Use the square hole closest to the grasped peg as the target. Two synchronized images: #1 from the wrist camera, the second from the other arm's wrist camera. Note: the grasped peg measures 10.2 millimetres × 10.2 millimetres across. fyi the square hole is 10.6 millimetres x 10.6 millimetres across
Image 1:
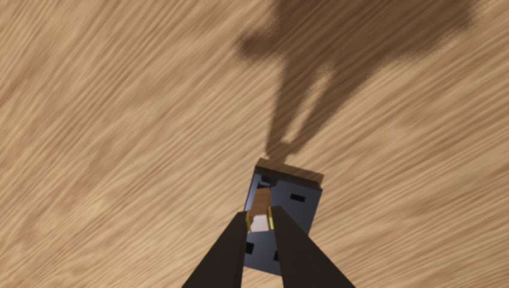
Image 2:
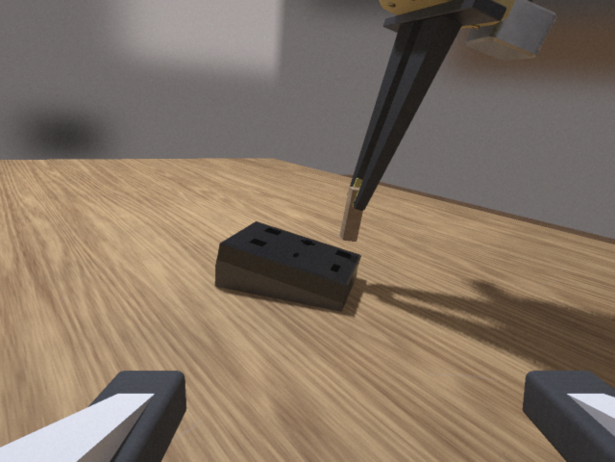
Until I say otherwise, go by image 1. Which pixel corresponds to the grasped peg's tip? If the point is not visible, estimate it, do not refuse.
x=263, y=194

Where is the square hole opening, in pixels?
x=263, y=188

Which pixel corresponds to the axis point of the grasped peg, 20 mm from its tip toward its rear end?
x=261, y=208

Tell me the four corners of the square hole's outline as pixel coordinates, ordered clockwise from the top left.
x=258, y=181, x=271, y=184, x=268, y=196, x=255, y=193

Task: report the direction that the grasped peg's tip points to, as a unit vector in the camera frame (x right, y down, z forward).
[0.11, -0.18, 0.98]

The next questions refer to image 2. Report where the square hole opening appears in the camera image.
x=343, y=254

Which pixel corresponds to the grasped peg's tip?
x=347, y=239

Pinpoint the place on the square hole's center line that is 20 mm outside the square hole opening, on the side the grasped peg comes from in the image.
x=351, y=227

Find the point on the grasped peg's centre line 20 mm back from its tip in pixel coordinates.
x=353, y=211

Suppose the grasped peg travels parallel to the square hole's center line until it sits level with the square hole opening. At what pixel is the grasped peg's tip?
x=343, y=254

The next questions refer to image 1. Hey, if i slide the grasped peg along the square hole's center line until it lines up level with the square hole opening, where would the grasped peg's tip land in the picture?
x=263, y=188

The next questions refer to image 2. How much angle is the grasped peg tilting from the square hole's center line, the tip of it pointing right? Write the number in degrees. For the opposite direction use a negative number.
+4

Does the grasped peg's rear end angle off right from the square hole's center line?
no

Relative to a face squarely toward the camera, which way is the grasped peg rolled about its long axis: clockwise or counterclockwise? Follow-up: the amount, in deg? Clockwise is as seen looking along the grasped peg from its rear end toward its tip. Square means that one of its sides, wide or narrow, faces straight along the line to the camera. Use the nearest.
Can't tell exactly from this view: somewhere between 4° counterclockwise and 36° counterclockwise. A closer look or another angle would help.

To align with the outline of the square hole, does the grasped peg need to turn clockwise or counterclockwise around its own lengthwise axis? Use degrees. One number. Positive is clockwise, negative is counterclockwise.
+24

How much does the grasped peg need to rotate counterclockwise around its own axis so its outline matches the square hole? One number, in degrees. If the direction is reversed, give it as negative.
-24

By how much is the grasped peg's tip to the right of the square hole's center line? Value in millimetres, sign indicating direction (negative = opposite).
0.0

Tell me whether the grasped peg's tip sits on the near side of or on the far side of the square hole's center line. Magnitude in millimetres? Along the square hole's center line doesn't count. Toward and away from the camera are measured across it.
near side, 0.1 mm

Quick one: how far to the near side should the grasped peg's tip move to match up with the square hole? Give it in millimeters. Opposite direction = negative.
-0.1
